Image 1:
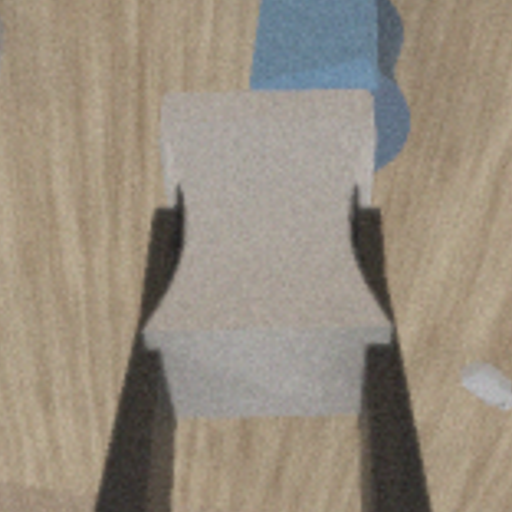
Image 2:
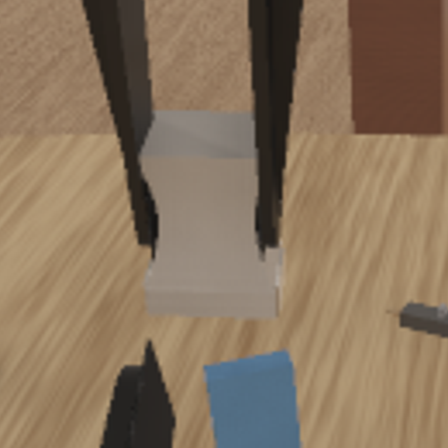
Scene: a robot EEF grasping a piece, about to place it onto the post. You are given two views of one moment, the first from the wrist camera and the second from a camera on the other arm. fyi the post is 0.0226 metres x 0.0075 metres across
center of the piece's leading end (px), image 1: (267, 130)
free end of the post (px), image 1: (313, 86)
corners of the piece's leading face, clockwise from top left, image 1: (161, 92), (371, 87), (366, 167), (172, 170)
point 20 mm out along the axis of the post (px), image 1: (309, 159)
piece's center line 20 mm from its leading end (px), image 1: (268, 224)
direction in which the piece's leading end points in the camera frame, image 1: [-0.03, -0.79, 0.62]
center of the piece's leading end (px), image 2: (216, 296)
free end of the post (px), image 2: (248, 365)
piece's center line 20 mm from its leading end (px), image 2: (212, 230)
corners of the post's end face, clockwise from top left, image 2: (203, 365), (287, 349), (293, 364), (208, 381)
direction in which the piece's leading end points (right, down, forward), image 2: [-0.07, 0.75, 0.66]
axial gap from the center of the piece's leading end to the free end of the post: 18 mm
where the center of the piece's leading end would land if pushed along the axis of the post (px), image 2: (223, 355)
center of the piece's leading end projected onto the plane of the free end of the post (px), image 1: (275, 65)
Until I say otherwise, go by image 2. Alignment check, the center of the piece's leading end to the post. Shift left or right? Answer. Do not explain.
right
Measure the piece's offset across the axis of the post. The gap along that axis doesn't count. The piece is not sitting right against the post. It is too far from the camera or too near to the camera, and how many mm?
Too far from the camera, by 6 mm.
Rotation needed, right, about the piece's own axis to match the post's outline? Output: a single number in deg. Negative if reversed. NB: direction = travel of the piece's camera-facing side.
18
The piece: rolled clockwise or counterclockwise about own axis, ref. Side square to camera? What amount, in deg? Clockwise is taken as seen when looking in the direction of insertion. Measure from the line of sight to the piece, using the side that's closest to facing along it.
9° clockwise
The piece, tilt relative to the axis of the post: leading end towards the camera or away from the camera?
away
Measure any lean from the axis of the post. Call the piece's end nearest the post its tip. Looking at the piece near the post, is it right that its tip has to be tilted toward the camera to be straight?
Yes
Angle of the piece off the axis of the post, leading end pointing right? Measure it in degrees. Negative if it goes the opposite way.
-3
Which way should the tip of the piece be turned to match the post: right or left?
Right
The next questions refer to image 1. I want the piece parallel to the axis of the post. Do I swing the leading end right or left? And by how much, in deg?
4° right
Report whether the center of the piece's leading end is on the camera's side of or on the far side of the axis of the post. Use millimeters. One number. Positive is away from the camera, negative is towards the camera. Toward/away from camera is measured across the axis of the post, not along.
-4
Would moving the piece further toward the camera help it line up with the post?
No
